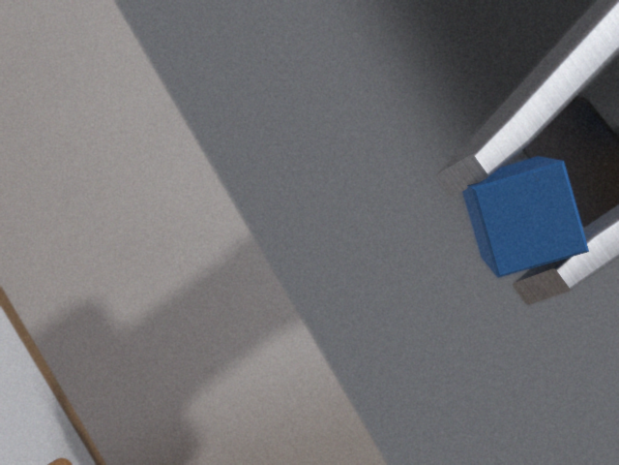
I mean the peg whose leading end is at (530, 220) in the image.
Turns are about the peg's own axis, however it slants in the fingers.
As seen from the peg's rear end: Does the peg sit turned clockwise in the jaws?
no

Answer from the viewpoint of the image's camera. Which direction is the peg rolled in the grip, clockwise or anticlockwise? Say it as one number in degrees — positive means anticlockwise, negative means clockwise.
-19

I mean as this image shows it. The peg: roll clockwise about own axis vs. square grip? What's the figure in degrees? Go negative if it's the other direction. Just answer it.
19

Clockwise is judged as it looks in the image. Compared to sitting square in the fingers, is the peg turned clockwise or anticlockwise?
clockwise
